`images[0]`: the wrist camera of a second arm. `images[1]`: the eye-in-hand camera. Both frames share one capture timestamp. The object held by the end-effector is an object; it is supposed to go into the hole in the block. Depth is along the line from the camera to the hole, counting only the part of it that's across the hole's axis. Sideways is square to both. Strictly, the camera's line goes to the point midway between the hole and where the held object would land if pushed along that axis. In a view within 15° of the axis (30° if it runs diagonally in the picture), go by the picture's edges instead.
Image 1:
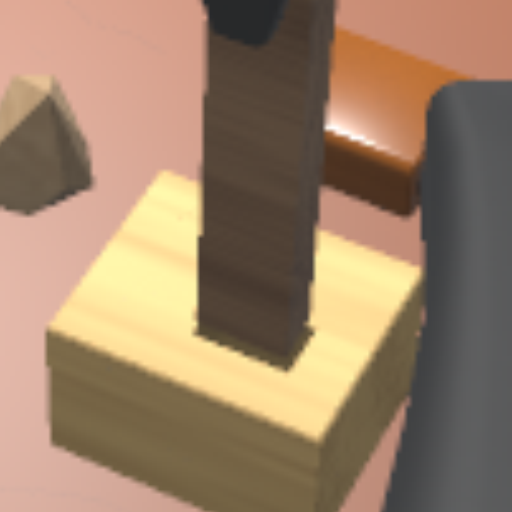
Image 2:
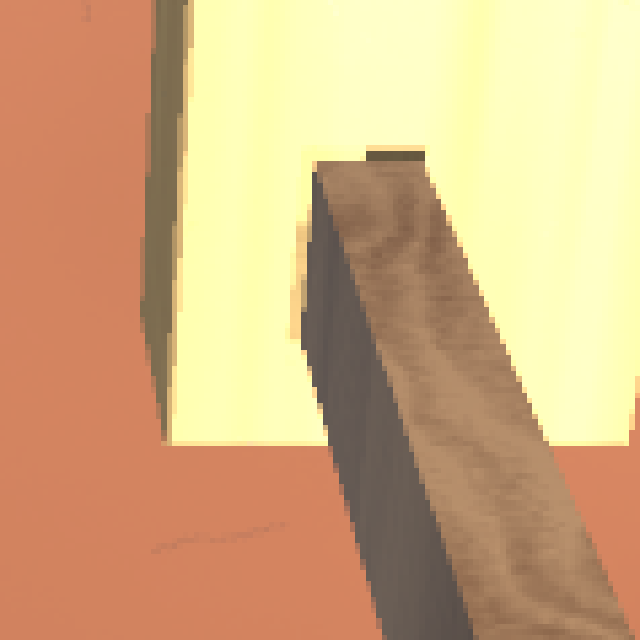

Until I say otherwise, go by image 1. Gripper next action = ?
It's lined up and straight, so guide it straight in.
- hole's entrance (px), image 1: [254, 331]
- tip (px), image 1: [252, 321]
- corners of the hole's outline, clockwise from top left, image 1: [220, 291], [316, 329], [288, 373], [191, 334]
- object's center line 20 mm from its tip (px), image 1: [259, 218]
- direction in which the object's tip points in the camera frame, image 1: [0.02, 0.71, 0.71]
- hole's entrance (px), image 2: [355, 246]
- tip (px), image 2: [360, 252]
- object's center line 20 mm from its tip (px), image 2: [405, 379]
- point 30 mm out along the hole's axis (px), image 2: [431, 435]
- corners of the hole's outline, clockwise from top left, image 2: [302, 147], [426, 147], [407, 341], [287, 341]
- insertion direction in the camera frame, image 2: [0.00, -0.49, 0.87]
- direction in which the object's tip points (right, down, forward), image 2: [0.01, -0.51, 0.86]
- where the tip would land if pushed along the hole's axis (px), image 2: [356, 242]
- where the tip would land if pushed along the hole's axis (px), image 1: [252, 331]
